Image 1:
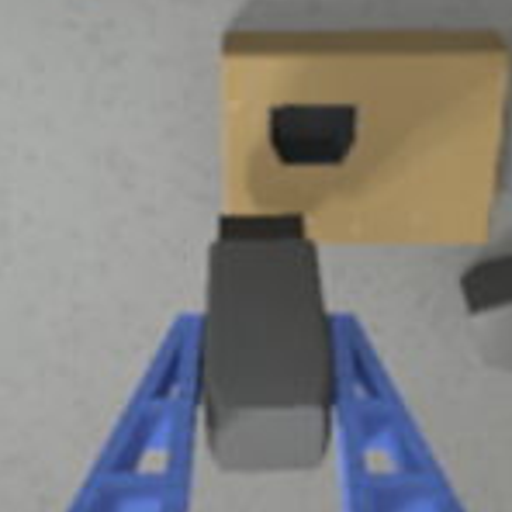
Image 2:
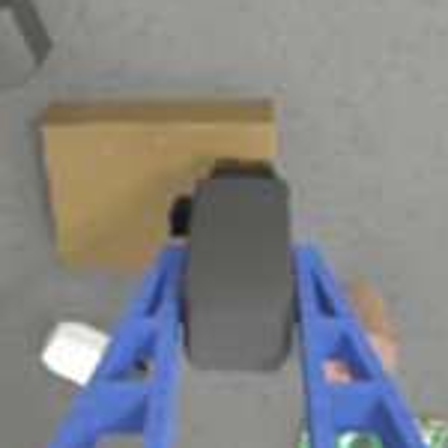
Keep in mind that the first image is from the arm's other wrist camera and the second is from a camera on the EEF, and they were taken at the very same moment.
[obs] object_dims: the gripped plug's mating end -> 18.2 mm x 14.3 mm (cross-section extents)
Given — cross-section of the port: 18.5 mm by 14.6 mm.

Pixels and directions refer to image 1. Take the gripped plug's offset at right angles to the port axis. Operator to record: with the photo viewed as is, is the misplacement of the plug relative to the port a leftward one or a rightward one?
Leftward
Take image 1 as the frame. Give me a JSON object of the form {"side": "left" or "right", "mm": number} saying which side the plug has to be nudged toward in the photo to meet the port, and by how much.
{"side": "right", "mm": 12}
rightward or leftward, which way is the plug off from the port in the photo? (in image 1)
leftward
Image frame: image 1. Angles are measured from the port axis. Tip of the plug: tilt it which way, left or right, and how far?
2° to the right
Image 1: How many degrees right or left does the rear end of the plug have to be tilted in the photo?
2° left.
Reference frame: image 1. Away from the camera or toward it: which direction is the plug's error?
Away from the camera.
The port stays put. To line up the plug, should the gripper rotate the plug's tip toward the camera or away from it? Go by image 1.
Rotate the tip 2° away from the camera.
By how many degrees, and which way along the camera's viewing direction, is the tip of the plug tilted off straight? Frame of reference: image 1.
2° toward the camera
